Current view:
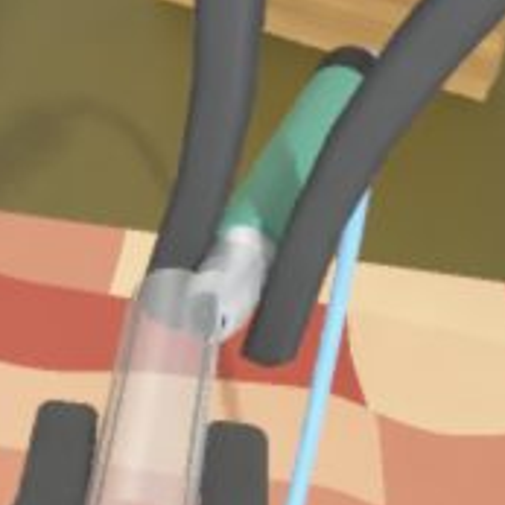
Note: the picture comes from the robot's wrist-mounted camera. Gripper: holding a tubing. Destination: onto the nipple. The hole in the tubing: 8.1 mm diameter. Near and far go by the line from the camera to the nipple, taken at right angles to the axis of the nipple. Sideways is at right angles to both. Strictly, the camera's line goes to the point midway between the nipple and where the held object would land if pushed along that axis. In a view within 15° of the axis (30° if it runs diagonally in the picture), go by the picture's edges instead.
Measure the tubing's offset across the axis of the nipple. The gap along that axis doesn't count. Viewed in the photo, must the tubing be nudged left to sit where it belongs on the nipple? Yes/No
No
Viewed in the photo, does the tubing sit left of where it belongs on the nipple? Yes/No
Yes
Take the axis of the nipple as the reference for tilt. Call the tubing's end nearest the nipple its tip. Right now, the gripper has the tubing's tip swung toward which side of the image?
Left
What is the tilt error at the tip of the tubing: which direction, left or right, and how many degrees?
Left, 12°
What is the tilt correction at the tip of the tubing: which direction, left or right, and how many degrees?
Right, 12°
